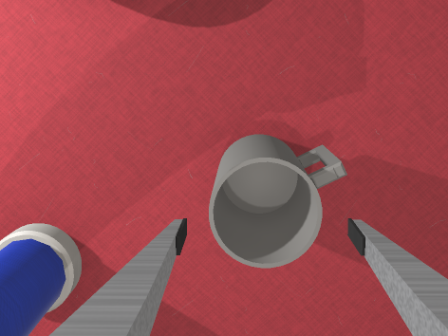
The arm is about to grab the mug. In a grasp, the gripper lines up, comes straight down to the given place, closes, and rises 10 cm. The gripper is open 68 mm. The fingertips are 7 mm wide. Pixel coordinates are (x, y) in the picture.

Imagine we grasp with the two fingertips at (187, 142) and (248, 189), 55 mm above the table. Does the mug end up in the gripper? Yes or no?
Yes
